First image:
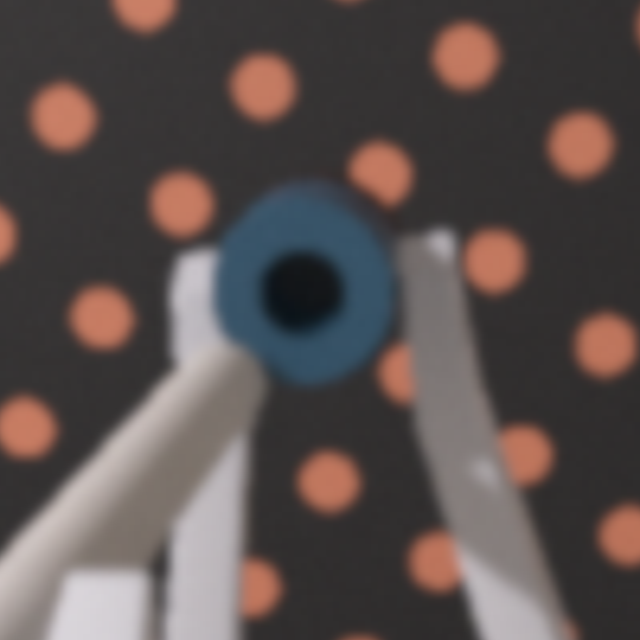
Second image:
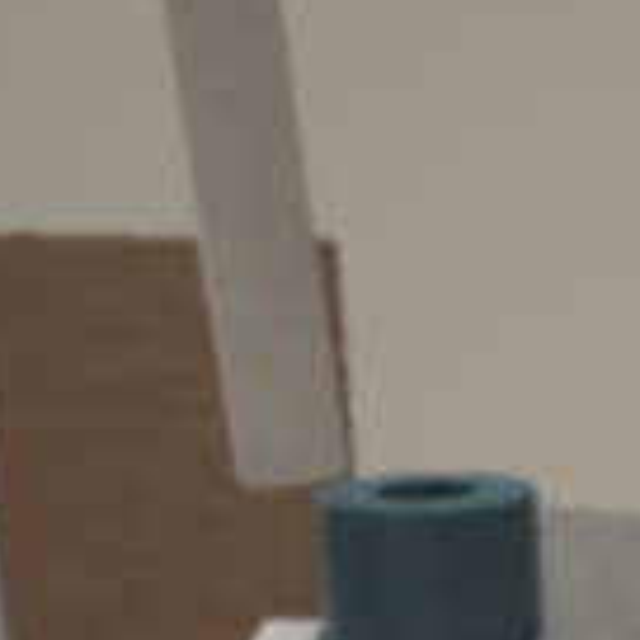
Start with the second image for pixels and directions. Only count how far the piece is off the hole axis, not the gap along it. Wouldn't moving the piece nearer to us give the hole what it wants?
No
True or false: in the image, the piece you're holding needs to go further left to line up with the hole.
False
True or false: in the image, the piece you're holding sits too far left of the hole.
True
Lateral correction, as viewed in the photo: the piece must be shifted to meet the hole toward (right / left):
Right
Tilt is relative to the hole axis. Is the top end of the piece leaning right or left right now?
Left
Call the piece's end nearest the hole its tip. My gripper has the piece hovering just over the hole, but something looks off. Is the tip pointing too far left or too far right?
Too far right.
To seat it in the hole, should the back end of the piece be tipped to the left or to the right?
right
